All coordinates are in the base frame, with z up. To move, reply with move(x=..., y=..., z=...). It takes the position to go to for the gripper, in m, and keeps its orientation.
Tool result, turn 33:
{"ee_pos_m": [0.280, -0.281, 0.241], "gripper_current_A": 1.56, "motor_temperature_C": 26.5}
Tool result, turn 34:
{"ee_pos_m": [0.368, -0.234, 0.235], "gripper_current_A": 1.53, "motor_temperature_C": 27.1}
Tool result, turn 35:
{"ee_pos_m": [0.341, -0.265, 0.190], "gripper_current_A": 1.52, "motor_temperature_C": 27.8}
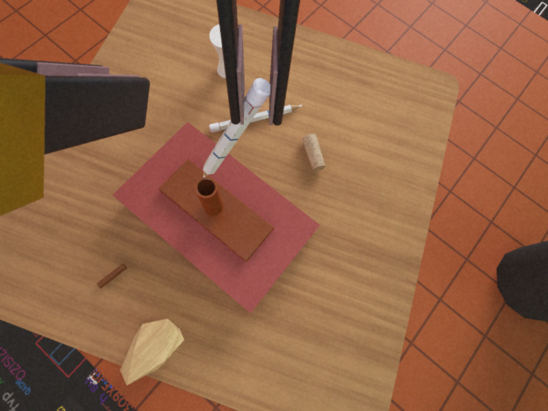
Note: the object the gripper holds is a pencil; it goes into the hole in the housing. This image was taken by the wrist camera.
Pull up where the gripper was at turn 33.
[0.280, -0.281, 0.241]

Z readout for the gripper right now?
0.190

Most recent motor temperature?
27.8 C
